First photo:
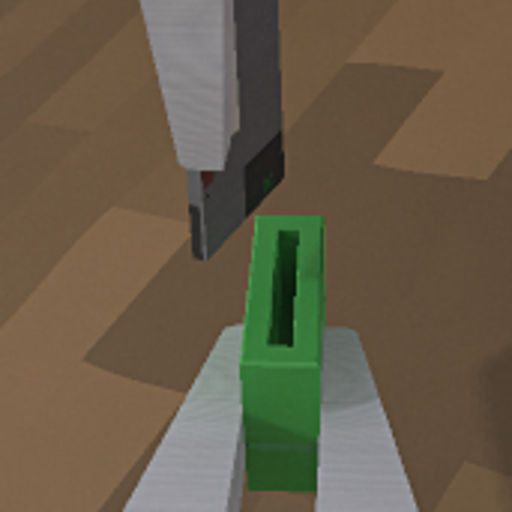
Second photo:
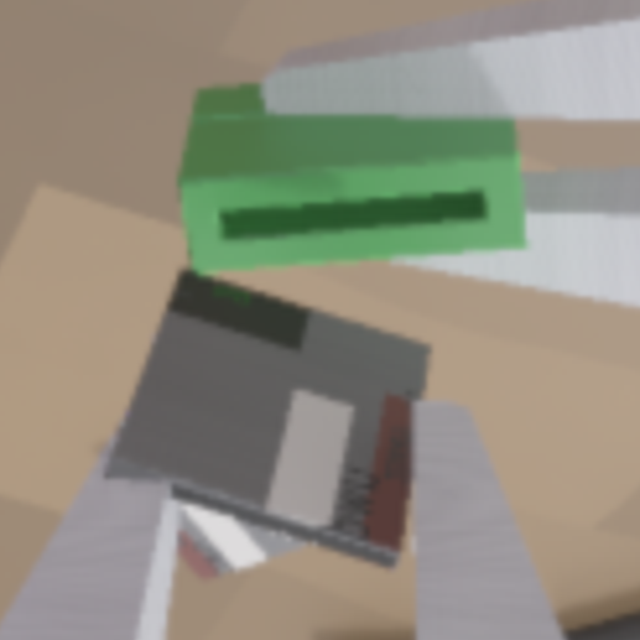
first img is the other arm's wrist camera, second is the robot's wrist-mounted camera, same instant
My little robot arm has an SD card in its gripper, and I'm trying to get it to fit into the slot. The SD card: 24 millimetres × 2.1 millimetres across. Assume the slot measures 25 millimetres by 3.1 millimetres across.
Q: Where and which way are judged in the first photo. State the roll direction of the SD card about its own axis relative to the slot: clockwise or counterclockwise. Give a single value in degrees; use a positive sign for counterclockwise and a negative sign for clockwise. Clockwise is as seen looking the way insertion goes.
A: -22

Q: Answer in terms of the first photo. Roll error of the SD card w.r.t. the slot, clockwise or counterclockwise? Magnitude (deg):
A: Clockwise, 22°

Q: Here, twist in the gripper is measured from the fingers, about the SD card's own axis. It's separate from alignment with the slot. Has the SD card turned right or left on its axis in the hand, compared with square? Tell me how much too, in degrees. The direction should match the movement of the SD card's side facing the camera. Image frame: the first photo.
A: Left, 17°

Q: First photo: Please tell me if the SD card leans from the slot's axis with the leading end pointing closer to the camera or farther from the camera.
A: Closer

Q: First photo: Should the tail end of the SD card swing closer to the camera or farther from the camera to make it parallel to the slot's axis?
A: Closer

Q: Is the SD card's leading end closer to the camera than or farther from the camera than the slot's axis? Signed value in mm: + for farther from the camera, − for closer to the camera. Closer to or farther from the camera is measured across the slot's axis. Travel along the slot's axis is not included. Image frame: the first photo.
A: 6

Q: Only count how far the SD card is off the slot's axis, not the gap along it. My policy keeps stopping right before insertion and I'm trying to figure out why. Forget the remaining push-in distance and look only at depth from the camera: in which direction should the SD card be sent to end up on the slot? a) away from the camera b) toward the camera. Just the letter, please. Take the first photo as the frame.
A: b

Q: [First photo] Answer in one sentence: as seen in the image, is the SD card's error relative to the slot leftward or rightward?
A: Its error is leftward.

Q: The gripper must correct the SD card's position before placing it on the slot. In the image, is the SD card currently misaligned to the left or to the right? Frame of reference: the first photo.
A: To the left

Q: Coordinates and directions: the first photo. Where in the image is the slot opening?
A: (285, 282)

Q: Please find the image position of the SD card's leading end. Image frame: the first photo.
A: (241, 216)

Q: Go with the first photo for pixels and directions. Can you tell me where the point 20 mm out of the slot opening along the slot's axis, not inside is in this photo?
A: (280, 159)

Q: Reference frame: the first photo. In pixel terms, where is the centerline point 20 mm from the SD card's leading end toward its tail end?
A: (233, 84)

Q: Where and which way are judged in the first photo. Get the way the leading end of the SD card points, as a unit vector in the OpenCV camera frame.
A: [0.06, 0.90, 0.42]

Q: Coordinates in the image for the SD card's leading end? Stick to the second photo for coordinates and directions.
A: (302, 313)

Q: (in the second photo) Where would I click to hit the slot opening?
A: (351, 216)

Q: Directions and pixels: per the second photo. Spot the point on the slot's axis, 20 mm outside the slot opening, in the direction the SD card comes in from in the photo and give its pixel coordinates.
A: (347, 319)

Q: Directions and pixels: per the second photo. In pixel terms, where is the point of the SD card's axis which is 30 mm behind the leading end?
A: (255, 500)

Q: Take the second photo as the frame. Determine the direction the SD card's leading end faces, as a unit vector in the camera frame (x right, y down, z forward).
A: [0.21, -0.38, 0.90]

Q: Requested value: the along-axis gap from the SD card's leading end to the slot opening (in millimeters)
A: 7 mm

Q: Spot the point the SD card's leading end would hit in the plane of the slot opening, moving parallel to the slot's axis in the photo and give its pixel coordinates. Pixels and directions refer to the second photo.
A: (305, 276)

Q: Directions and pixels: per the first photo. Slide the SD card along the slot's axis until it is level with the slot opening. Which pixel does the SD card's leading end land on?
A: (243, 259)
